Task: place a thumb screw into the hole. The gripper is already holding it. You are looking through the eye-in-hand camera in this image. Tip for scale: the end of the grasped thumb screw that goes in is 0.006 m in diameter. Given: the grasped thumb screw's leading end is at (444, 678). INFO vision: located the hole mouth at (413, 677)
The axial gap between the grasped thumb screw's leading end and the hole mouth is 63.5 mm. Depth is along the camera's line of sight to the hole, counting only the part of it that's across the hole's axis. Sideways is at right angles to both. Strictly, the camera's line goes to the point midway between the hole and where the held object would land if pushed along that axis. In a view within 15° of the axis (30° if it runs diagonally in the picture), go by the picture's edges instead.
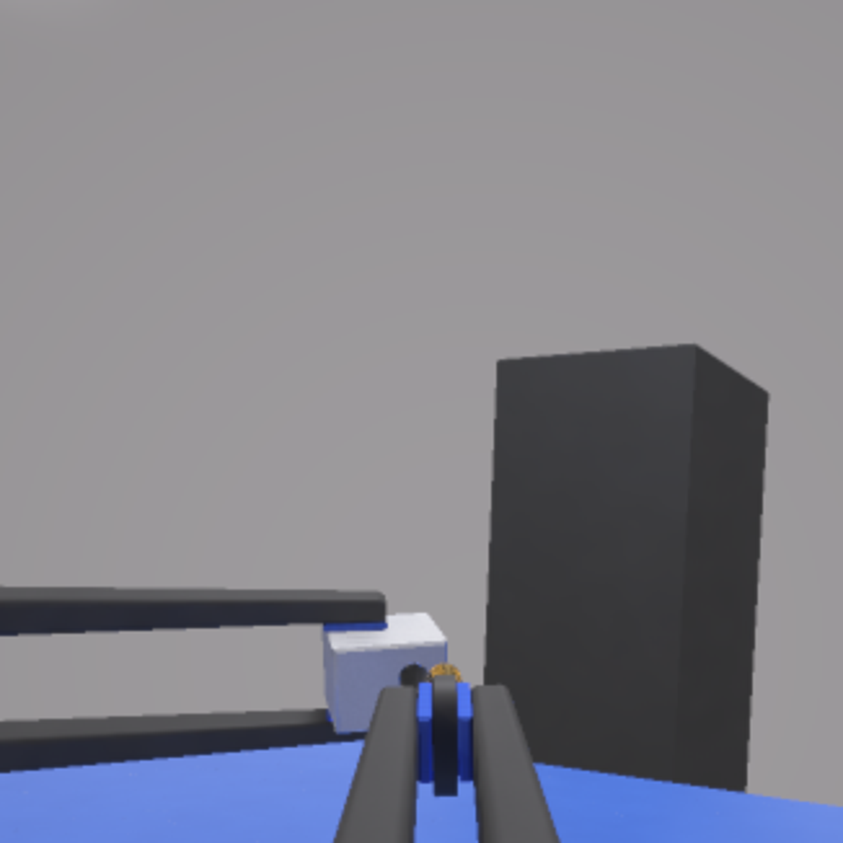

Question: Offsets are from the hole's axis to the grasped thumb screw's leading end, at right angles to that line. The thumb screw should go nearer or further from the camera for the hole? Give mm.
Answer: Further, 22.6 mm.

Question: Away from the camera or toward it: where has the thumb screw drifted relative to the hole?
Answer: Toward it

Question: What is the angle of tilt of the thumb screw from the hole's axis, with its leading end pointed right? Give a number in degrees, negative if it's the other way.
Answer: +9.8

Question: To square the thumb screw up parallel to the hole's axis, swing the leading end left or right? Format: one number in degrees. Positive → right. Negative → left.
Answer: -9.8

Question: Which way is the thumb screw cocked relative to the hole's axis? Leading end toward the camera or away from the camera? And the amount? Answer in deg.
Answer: Away, 7.3 deg

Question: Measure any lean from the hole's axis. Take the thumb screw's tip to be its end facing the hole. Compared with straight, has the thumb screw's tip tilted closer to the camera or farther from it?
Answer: Farther from the camera.

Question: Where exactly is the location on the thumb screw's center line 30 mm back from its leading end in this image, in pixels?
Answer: (445, 742)

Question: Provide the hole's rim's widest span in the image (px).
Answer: 29 px

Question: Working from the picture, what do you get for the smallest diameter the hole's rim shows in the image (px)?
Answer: 27 px

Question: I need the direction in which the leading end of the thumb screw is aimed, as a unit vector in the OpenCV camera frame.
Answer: [-0.04, -0.27, 0.96]

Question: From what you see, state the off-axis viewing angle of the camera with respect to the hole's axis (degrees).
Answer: 22.1 deg

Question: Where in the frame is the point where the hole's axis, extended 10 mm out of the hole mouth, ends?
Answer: (421, 692)

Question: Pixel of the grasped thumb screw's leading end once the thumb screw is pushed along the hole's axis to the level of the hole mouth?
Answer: (385, 588)
